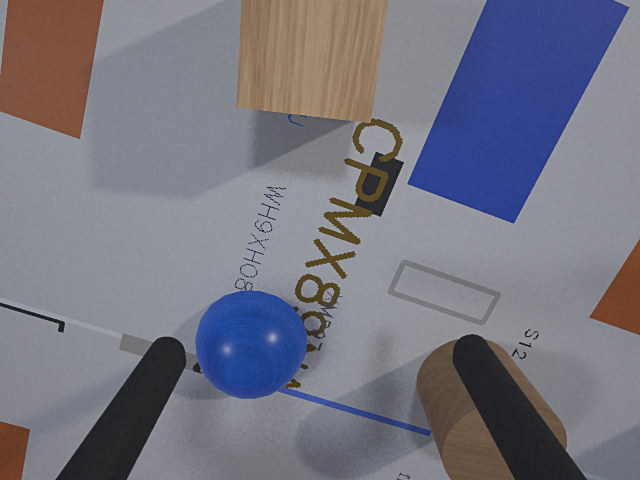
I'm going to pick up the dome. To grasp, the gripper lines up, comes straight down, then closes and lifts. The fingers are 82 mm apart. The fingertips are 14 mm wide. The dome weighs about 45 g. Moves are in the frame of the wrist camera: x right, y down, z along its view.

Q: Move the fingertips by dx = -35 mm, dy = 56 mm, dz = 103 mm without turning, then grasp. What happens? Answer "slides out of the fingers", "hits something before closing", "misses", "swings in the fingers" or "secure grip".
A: slides out of the fingers
